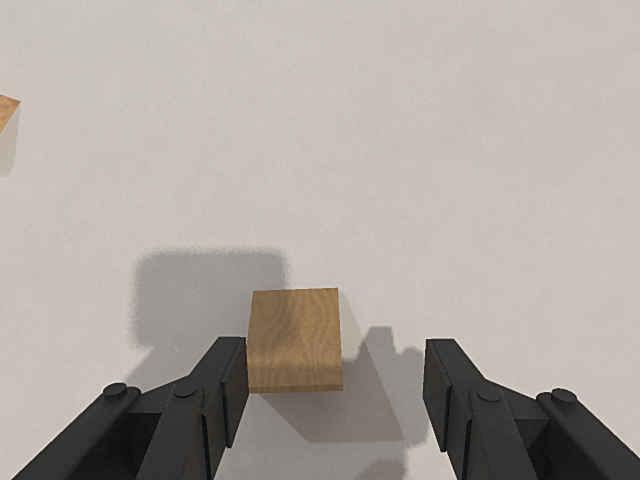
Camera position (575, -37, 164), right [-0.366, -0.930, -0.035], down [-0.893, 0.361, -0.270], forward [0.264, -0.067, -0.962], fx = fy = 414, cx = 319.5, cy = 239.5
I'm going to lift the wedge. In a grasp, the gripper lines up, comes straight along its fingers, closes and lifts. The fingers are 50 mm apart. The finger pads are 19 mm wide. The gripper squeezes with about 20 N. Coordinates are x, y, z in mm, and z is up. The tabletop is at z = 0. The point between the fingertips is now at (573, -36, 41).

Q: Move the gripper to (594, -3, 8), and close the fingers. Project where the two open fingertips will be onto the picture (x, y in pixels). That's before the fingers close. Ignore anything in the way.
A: (165, 342) and (299, 343)

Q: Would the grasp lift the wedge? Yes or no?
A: No

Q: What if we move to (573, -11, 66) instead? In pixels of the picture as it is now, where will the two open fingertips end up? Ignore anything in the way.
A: (121, 410) and (344, 414)

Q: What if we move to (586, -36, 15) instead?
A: (250, 329) and (392, 330)

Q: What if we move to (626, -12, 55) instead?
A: (97, 217) and (273, 216)

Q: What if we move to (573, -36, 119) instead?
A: (94, 383) and (585, 390)

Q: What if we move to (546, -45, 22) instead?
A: (313, 437) and (474, 440)

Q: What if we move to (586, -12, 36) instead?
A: (163, 350) and (329, 352)
